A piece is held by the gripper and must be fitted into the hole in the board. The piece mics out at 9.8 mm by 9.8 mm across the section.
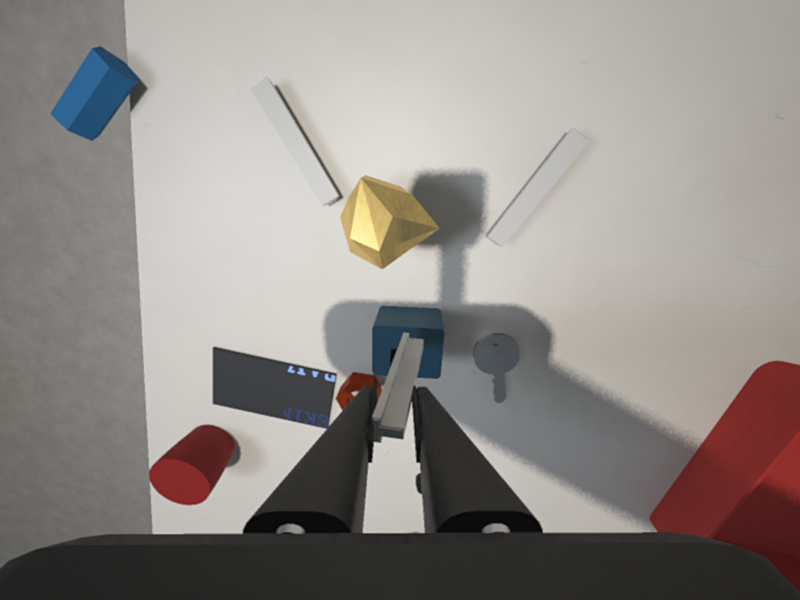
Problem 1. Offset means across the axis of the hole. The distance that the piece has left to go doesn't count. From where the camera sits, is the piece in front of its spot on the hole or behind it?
in front
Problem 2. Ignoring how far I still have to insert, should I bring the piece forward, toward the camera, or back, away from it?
I should bring it back.
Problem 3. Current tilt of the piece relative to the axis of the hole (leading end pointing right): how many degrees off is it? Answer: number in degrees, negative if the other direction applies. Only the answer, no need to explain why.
6
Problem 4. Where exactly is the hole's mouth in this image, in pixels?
(400, 358)
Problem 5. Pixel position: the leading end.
(413, 342)
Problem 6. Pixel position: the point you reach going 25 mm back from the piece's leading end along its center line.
(405, 370)
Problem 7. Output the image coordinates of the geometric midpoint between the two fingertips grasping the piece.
(394, 394)
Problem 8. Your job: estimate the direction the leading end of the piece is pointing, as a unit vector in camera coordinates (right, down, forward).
[0.17, -0.34, 0.92]
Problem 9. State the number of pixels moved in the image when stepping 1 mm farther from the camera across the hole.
1.6
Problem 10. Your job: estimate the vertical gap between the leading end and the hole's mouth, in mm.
10
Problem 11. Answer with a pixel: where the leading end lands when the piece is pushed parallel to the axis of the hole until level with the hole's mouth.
(414, 333)
